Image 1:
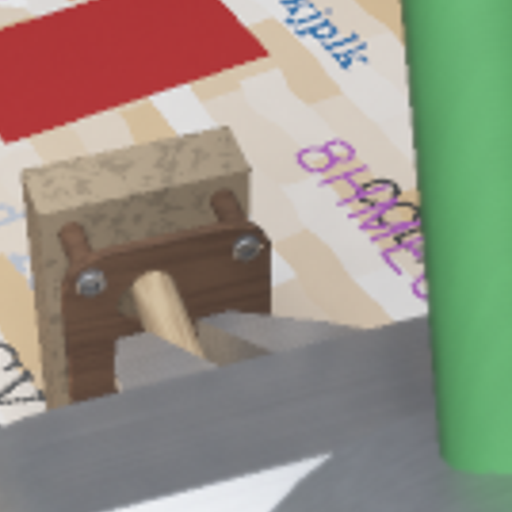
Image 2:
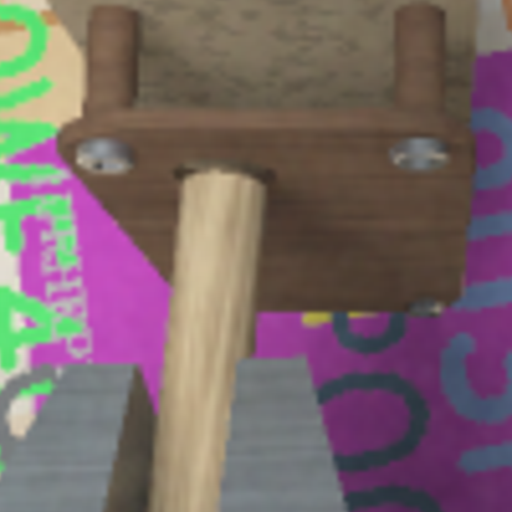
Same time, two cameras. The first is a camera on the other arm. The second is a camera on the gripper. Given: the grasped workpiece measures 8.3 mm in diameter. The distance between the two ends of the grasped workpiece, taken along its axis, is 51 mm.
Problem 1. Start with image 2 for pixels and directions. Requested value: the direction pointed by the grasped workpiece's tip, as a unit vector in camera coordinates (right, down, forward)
[0.03, -0.94, 0.35]
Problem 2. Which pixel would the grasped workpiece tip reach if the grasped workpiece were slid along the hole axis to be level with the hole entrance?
[227, 158]
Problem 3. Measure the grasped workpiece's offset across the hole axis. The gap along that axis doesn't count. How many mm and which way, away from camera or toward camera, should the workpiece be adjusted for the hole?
5.3 mm away from the camera.
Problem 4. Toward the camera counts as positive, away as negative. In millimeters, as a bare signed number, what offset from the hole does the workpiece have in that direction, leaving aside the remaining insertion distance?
5.3
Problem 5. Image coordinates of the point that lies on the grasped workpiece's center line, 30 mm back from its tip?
[196, 487]
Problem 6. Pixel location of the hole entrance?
[225, 175]
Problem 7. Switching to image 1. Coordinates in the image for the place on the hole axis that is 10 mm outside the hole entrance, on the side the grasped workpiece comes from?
[159, 336]
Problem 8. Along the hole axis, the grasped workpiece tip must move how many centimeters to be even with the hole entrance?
0.22 cm
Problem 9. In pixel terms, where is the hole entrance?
[144, 301]
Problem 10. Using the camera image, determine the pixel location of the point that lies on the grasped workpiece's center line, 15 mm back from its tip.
[171, 335]
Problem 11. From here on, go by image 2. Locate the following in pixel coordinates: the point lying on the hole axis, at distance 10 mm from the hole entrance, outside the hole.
[222, 270]
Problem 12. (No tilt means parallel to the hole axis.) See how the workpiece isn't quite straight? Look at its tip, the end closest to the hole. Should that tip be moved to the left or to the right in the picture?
Left
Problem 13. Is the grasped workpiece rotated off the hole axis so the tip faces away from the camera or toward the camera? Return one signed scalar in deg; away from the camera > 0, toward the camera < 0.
5
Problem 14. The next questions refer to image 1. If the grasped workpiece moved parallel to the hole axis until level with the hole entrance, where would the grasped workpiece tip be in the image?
[148, 279]
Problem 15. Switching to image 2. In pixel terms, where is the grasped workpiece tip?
[226, 180]
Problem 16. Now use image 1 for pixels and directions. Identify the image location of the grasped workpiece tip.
[151, 287]
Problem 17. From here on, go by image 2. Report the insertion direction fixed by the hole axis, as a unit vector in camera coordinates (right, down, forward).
[-0.01, -0.97, 0.26]
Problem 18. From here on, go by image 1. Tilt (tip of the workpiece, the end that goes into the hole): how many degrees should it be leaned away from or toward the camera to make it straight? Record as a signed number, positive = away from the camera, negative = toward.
-6°
